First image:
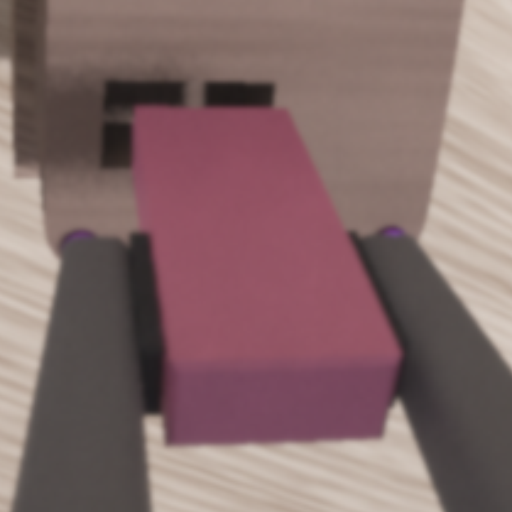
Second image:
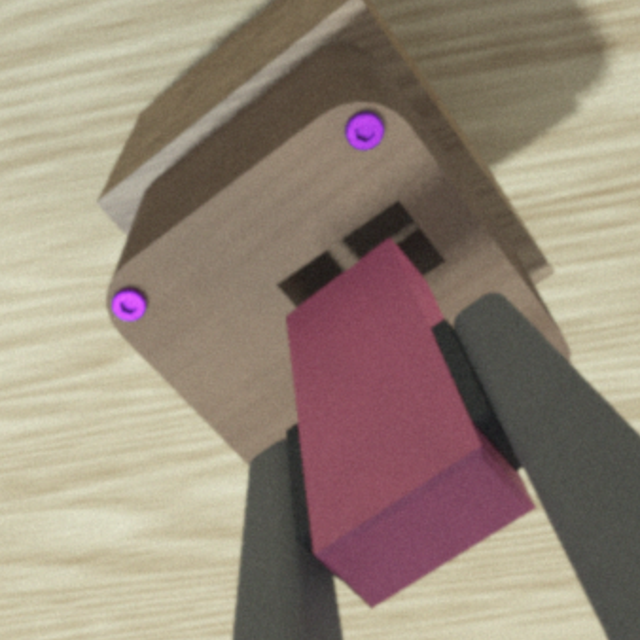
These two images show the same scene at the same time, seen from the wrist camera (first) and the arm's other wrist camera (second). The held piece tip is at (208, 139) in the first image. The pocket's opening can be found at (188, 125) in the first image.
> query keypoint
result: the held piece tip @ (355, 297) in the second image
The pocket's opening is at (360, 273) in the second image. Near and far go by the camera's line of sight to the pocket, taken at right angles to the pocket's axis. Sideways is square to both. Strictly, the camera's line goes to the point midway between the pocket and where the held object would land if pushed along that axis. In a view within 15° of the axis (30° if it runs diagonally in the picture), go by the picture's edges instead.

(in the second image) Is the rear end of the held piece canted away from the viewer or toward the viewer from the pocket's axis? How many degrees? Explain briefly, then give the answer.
If it were straight, the held piece would be seen about 28° from end-on
It's seen about 26° from end-on
Its rear end leans 28 - 26 = 2° toward the viewer, so its tip points away from the viewer
=> toward, 2°

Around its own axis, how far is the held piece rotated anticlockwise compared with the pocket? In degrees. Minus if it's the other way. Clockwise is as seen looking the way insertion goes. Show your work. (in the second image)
Across its tip, its midline runs from (307, 332) to (404, 261)
Matched to the pocket, that would run from (306, 331) to (405, 262)
So it's rolled about 2° anticlockwise
=> +2

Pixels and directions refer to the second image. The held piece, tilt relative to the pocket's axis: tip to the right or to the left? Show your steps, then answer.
Tip at (355, 297)
50 mm back along its center line: (414, 499)
If it were straight, that would be at (391, 515)
The difference has a component of 24.9 px to the right
At about 9.7 px/mm, that's 24.9 / 9.7 = 2.6 mm
Its rear end leans asin(2.6 / 50) = 3° that way, so its tip points to the left
=> left

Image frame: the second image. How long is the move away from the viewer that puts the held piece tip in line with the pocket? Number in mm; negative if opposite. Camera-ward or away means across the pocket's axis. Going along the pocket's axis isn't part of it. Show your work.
The second image: tip at (355, 297), pocket at (360, 273)
The first image: tip at (208, 139), pocket at (188, 125)
Let g be the gap along the axis, d the offset away from the second image's camera, and s the offset to the right in the second image
s ≈ -1.4 mm
In the second image it looks 3.6 mm out along the axis: 0.44 g + 0.9 d + 0.01 s = 3.6
In the first image it looks 2.7 mm out along the axis: 0.43 g - 0.57 d - 0.7 s = 2.7
Solving: g = 5.7 mm, d = 1.2 mm
=> -1.2

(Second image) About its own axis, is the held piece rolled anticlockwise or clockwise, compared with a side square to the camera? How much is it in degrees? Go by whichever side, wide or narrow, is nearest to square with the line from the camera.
anticlockwise, 23°
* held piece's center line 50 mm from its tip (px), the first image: (272, 367)
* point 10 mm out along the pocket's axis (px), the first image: (200, 156)
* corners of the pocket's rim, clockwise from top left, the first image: (104, 80), (276, 81), (266, 169), (100, 169)
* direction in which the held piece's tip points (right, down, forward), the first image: [0.00, -0.43, 0.90]
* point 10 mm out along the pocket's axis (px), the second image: (365, 302)
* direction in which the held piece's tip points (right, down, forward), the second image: [0.00, -0.43, 0.90]
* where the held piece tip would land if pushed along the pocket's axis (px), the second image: (352, 281)
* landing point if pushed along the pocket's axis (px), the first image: (201, 122)
